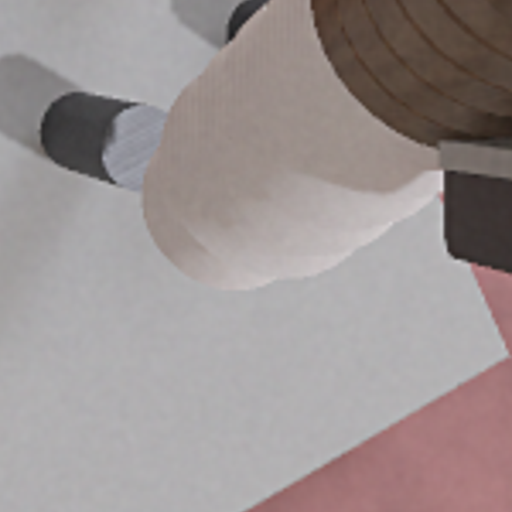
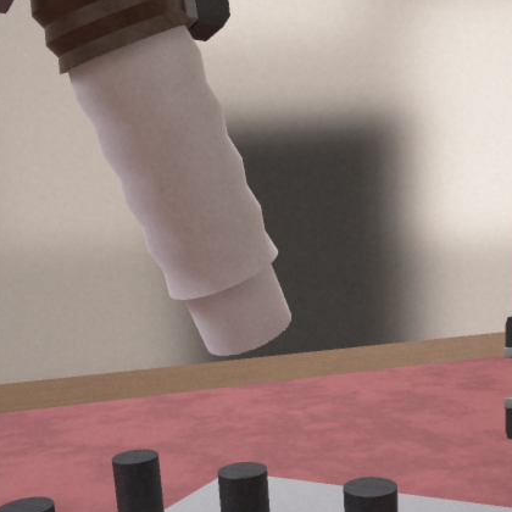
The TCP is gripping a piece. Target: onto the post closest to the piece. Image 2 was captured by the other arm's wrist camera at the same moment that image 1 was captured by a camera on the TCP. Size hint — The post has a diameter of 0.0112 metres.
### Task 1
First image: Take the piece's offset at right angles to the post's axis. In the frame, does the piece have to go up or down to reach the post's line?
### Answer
It has to go up in the frame.
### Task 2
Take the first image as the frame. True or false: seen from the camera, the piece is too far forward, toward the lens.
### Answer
True
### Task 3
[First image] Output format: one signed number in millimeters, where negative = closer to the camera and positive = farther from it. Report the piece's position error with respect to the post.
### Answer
-0.9
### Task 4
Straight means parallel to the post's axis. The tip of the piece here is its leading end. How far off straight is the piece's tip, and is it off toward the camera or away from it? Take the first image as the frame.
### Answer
8.9°, away from the camera
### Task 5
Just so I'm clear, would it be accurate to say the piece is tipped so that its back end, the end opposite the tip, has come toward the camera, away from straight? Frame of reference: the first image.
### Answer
Yes
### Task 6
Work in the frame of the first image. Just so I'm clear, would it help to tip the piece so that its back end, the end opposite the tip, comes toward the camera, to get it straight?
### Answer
No
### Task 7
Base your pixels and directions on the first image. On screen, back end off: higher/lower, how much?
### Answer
Higher, 21.3°
